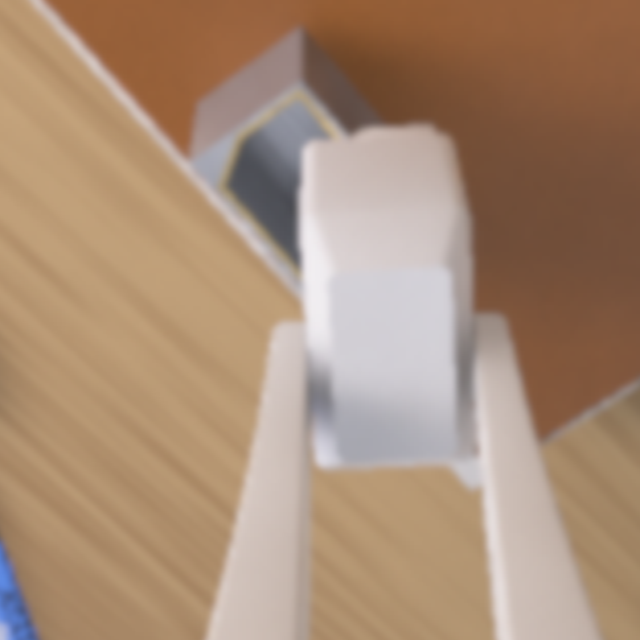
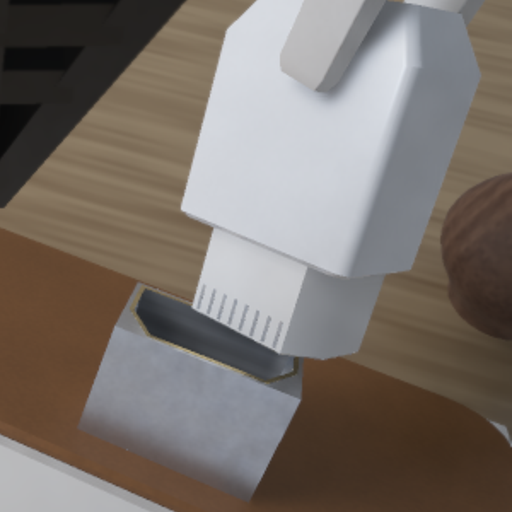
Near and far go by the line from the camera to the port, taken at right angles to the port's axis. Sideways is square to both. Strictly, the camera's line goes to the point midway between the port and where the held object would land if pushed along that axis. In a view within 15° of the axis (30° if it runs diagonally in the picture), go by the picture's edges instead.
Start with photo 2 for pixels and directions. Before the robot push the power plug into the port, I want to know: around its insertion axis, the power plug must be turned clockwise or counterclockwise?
Counterclockwise
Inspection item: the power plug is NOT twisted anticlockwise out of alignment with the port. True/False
True
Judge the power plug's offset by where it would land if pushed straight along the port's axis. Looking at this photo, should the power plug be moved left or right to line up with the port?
It should be moved left.
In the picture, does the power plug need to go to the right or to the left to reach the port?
It needs to go to the left.
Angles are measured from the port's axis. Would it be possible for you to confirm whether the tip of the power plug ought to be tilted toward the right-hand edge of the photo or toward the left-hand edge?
It ought to be tilted toward the left-hand edge.
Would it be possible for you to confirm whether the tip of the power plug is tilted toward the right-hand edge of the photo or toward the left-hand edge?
It is tilted toward the right-hand edge.
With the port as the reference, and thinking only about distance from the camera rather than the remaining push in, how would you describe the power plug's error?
Further from the camera than the target
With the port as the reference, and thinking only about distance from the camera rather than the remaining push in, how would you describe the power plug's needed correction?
Closer to the camera
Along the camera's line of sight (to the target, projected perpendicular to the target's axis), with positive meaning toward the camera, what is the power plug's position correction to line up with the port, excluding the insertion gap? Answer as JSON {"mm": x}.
{"mm": 5.5}
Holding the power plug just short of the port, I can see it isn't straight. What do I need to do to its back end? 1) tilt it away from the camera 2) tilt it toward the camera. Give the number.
2
